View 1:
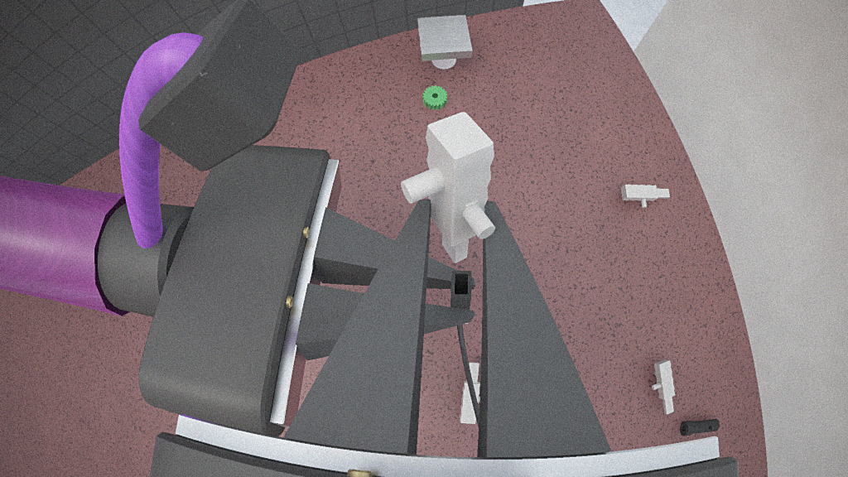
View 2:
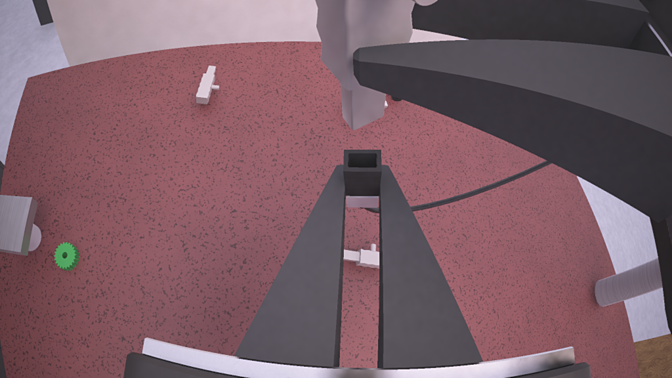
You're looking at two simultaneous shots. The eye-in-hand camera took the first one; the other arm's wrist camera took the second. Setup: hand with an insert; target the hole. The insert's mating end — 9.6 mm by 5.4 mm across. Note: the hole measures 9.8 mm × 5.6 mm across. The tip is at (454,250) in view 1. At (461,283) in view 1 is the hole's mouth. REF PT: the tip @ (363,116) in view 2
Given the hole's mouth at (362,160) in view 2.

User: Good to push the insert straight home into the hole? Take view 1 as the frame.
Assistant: No. Roll the insert 32° clockwise, as seen from its tail end. Shift the insert 3 mm right. Then slide it straight in.
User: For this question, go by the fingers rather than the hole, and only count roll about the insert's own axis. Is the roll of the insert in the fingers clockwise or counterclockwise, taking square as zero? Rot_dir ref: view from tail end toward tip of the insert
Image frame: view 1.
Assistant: Counterclockwise
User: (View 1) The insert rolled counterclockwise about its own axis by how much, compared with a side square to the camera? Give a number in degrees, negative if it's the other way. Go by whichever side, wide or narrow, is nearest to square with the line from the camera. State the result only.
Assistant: 33
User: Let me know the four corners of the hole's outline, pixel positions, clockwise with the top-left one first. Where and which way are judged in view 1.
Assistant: (455,273), (468,273), (467,294), (454,294)
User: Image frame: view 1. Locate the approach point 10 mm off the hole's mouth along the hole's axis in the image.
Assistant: (462,273)
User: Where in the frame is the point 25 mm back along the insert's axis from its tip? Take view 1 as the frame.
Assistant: (456,211)
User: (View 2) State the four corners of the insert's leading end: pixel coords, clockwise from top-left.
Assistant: (342,117), (372,103), (383,116), (353,130)
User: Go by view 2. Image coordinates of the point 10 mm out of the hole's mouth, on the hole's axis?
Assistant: (362,143)
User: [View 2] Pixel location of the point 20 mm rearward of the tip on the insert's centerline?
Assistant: (364,57)
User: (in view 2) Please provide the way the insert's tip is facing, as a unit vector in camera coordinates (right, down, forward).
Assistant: [0.06, 0.44, 0.90]
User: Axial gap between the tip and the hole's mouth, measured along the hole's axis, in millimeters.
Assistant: 28 mm
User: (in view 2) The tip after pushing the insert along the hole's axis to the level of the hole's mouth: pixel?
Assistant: (363,169)
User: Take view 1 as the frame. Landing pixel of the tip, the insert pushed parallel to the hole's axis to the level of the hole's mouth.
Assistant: (453,284)
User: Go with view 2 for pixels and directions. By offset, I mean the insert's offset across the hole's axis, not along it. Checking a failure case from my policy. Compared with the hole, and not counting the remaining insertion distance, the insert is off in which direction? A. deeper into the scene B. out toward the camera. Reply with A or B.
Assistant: B
